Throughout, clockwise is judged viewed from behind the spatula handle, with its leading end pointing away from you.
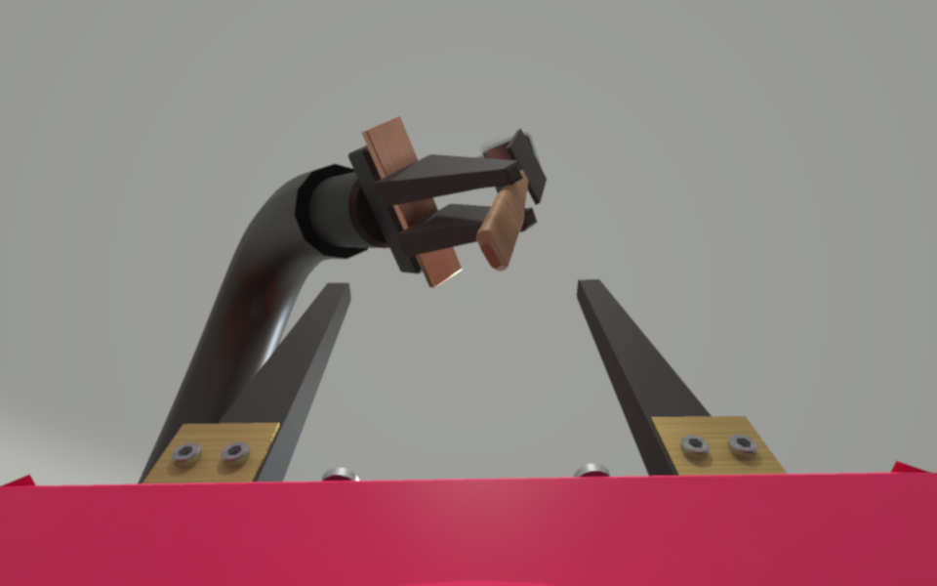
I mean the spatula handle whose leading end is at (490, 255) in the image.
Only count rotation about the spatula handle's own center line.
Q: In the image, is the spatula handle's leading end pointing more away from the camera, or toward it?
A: toward
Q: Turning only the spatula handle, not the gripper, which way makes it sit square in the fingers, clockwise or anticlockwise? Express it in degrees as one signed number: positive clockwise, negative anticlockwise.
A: -9
